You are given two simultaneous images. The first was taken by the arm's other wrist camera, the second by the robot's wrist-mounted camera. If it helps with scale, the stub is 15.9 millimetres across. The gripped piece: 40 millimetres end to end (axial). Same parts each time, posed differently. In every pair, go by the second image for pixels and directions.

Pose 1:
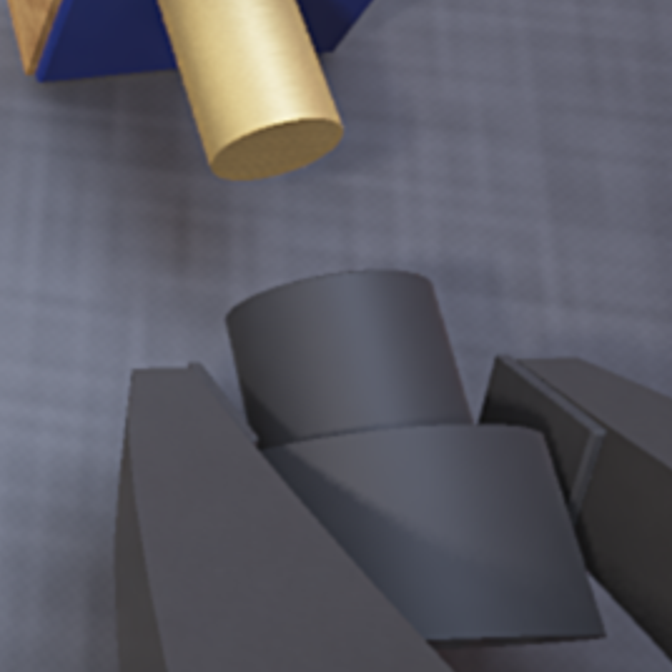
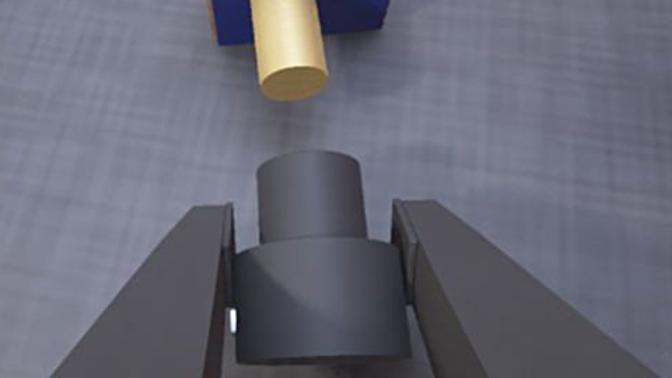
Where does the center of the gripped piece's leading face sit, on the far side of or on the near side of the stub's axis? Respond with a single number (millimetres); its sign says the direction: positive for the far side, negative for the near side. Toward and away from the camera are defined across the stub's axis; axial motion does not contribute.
1.7
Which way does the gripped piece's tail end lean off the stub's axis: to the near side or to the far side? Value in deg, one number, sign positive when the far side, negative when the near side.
2
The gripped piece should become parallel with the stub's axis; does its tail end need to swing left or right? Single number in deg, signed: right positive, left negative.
3

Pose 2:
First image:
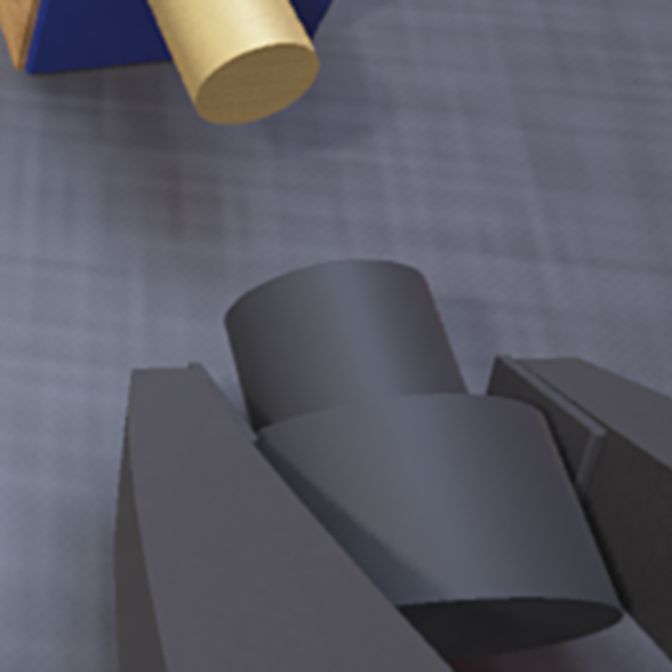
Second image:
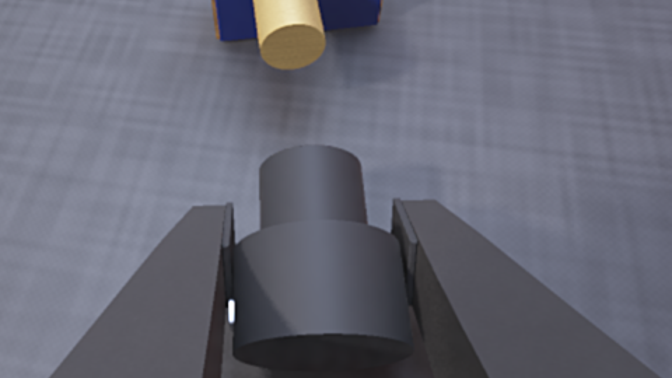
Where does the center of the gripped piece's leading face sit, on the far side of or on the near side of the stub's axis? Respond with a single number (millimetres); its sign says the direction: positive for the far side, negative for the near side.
7.3
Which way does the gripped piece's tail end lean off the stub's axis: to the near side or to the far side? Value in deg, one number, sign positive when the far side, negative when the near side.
3
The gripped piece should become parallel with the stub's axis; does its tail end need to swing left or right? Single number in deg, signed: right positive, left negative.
5

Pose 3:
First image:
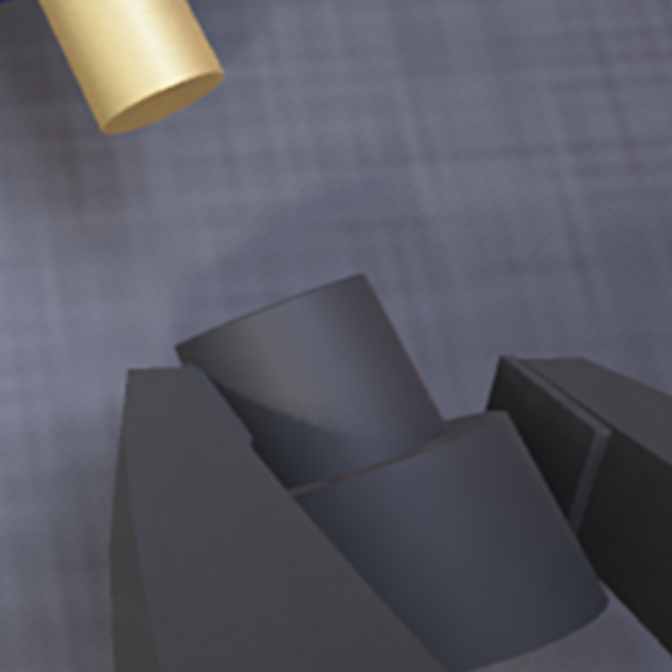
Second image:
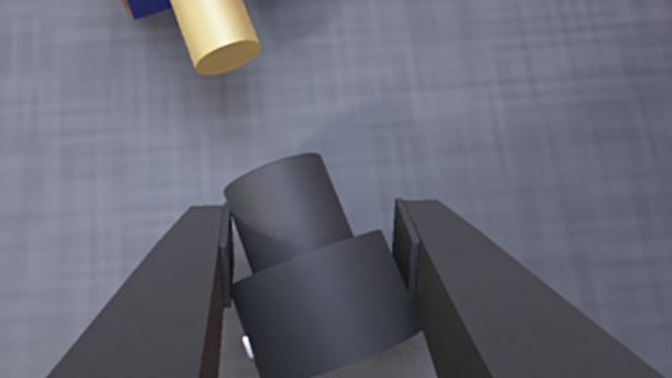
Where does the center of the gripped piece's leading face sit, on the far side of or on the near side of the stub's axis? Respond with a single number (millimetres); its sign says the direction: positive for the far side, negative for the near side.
0.0
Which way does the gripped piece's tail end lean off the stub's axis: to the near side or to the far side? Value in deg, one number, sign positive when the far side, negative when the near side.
0
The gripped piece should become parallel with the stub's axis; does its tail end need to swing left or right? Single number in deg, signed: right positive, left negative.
0
